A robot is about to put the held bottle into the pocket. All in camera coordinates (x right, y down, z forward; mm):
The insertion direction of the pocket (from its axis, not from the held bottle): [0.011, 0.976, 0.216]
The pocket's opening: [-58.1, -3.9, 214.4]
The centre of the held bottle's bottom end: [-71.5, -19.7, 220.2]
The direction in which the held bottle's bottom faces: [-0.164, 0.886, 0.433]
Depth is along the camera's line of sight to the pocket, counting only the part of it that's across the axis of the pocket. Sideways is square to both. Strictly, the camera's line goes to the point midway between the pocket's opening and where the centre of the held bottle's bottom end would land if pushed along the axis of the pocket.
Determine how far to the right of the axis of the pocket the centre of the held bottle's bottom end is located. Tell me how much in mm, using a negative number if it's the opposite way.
-10
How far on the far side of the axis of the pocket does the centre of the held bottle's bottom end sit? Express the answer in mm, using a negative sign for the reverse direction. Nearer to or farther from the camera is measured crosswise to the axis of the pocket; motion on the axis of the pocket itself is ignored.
+13
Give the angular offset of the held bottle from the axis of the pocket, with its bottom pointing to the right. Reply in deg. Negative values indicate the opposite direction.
-6
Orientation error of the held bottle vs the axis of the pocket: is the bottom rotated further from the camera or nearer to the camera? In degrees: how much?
further, 16°
